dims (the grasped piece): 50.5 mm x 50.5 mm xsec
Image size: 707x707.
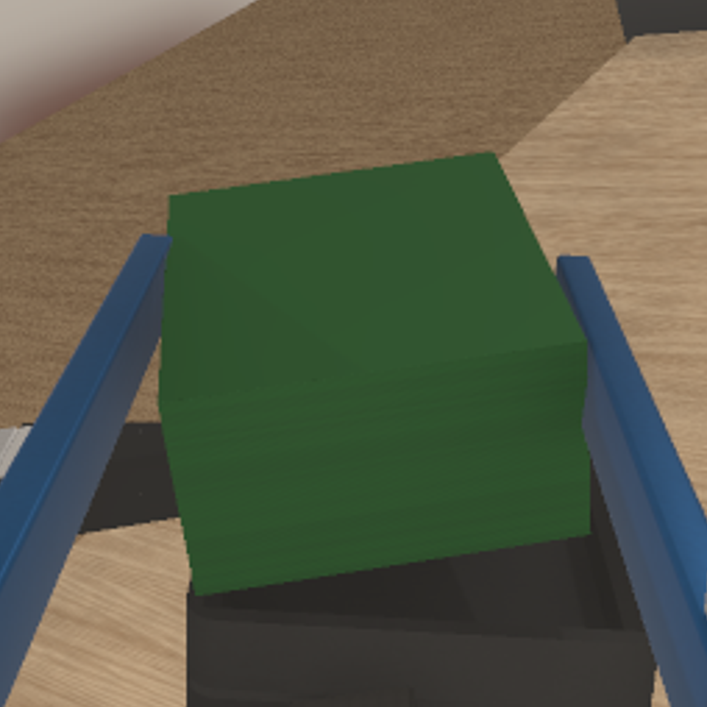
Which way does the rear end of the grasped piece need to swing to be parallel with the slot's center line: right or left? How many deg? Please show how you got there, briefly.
Leading end at (370, 434)
20 mm back along its center line: (357, 319)
If it were straight, that would be at (376, 307)
The difference has a component of 17.8 px left
At about 7.17 px/mm, that's 17.8 / 7.17 = 2.5 mm
Its rear end leans asin(2.5 / 20) = 7° that way, so its leading end points right
So: right, 7°

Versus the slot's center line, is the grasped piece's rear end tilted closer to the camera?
yes

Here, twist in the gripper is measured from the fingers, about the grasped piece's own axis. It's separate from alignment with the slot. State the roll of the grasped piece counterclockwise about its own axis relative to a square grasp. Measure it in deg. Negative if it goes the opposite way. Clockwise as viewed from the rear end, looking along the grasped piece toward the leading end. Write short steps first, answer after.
Across its leading end, its midline runs from (196, 460) to (540, 408)
Square in the fingers, that would run from (198, 443) to (545, 425)
So it's rolled about 8° counterclockwise
So: 8

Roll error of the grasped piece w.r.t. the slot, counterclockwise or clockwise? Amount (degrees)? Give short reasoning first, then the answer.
Across its leading end, its midline runs from (196, 460) to (540, 408)
Matched to the slot, that would run from (198, 444) to (545, 424)
So it's rolled about 8° counterclockwise
So: counterclockwise, 8°

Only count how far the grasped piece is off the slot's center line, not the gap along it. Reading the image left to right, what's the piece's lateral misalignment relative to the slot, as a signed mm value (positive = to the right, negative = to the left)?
-7.4 mm

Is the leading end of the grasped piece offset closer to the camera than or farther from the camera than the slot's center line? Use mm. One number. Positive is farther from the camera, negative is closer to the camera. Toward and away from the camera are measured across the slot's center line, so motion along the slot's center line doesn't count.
0.5

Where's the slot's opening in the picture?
(418, 491)

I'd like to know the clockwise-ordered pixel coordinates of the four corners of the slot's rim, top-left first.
(261, 395), (568, 411), (626, 619), (220, 597)

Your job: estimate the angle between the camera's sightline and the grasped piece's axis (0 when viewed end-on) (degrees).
50°

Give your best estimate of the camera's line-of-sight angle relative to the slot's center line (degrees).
57°

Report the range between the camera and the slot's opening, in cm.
18.7 cm

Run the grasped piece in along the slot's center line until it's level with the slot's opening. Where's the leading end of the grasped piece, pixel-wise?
(367, 486)
